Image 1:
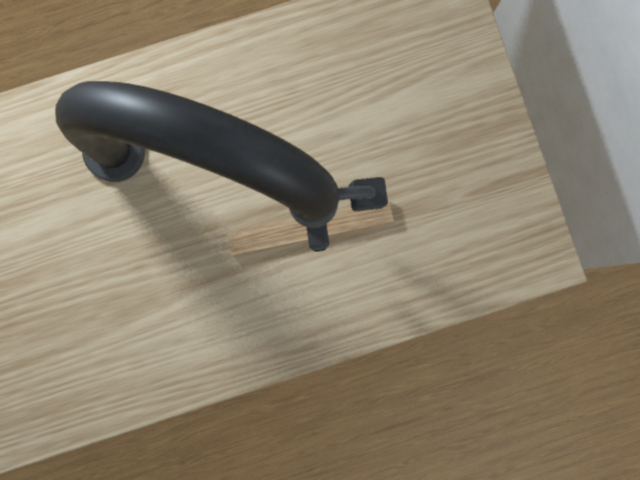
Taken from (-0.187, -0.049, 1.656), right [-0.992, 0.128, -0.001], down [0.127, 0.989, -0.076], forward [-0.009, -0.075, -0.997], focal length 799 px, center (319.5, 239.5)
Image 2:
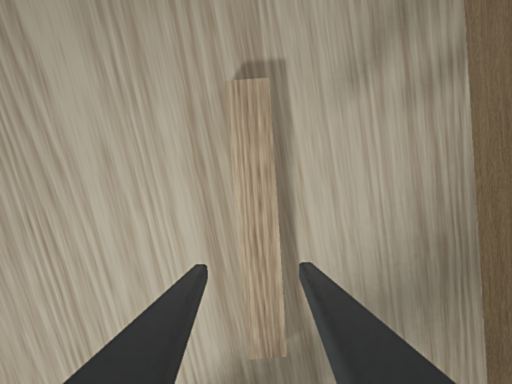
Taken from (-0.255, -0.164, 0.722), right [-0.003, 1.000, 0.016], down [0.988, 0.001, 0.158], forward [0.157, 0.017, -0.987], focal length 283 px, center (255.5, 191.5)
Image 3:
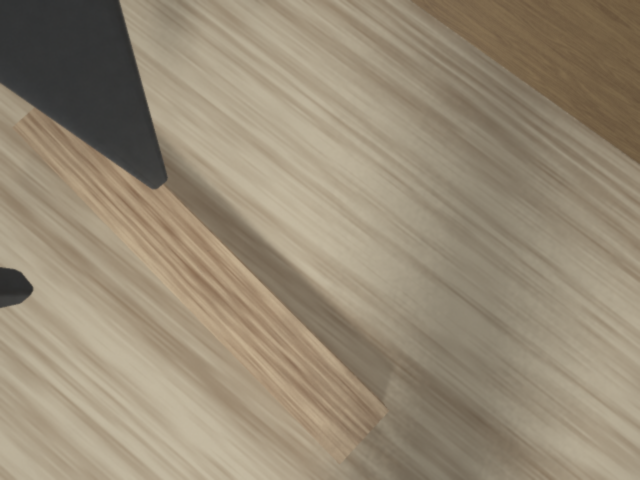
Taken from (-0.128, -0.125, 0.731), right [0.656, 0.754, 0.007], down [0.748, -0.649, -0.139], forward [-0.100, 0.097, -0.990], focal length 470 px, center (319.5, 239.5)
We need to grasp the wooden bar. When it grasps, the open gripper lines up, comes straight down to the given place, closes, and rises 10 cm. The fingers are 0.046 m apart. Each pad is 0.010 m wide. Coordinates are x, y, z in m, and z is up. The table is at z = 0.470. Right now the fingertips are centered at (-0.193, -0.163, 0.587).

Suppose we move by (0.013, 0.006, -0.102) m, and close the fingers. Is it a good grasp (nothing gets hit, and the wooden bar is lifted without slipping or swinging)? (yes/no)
yes

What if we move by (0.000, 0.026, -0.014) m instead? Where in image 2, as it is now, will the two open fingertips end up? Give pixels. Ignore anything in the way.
(258, 261) and (341, 259)

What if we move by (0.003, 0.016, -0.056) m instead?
(243, 241) and (308, 240)

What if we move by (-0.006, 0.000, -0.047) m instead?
(218, 232) and (287, 230)

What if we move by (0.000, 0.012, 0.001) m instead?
(232, 273) and (323, 271)
